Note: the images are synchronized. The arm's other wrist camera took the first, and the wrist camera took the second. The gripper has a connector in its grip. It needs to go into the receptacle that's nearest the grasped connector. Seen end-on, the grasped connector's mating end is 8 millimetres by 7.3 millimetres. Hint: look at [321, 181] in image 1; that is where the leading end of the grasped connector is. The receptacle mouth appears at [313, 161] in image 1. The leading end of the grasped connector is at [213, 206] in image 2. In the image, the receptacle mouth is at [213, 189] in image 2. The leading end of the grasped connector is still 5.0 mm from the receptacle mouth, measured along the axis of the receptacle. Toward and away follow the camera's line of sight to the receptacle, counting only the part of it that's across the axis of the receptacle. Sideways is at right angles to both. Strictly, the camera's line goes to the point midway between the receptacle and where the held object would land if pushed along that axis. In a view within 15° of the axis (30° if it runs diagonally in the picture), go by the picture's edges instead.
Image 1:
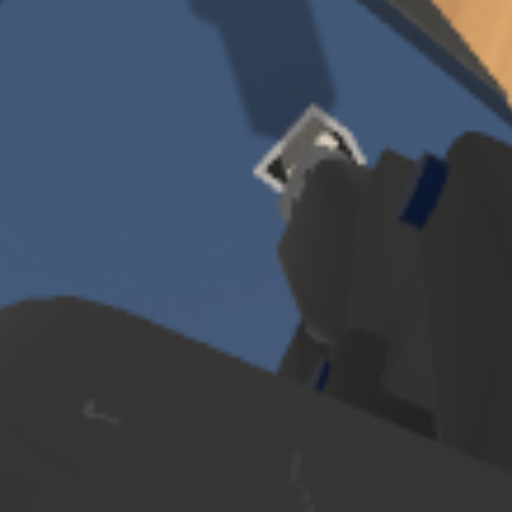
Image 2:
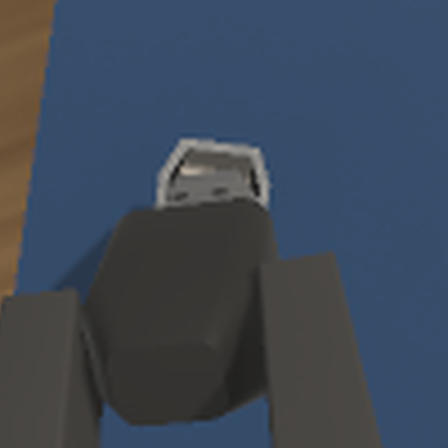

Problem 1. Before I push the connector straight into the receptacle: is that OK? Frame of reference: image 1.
Not yet. Swing the connector's tail end 5° further from the camera, pivoting on its leading end. Twist it 18° clockwise, as seen from its tail end. Then slide it straight in.
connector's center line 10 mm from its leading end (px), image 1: [339, 215]
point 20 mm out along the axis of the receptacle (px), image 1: [354, 245]
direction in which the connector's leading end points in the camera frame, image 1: [-0.15, -0.45, 0.88]
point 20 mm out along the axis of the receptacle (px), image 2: [205, 261]
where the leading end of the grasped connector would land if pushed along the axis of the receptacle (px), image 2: [215, 190]
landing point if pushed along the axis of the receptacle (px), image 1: [312, 162]
